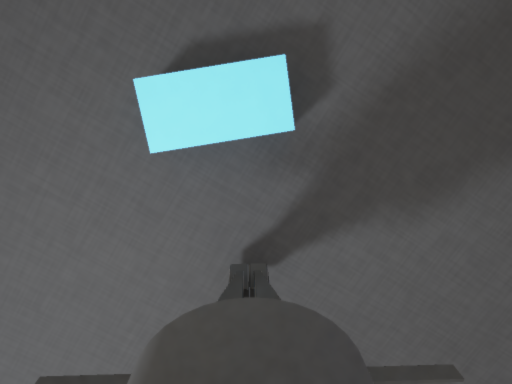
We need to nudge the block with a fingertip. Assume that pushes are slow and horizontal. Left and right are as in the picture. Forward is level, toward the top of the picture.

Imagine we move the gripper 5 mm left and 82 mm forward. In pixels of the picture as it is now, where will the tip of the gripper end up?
(236, 95)

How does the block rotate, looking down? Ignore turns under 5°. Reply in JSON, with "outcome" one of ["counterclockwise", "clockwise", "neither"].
{"outcome": "counterclockwise"}
